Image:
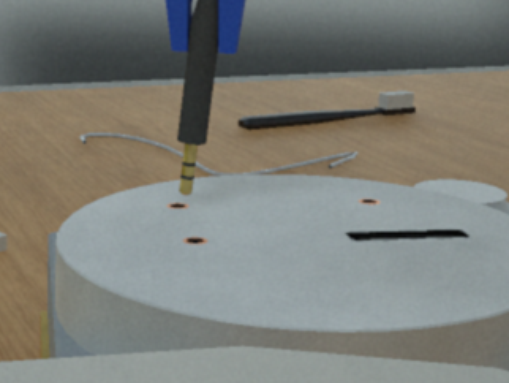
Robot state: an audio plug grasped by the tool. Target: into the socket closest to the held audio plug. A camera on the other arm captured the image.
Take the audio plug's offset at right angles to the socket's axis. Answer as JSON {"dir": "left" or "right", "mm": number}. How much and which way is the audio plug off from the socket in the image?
{"dir": "right", "mm": 1.8}
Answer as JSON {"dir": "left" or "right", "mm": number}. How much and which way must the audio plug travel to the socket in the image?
{"dir": "left", "mm": 1.8}
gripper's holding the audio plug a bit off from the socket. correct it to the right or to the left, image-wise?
to the left
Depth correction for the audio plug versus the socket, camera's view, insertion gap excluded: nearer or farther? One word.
nearer
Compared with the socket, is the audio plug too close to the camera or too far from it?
Too far
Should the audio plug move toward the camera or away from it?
toward
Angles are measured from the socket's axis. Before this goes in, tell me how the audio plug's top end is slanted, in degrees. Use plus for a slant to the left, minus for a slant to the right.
-5.5°
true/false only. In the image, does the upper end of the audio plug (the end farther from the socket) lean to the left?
false
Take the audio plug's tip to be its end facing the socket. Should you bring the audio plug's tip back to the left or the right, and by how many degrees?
The right, 5.5°
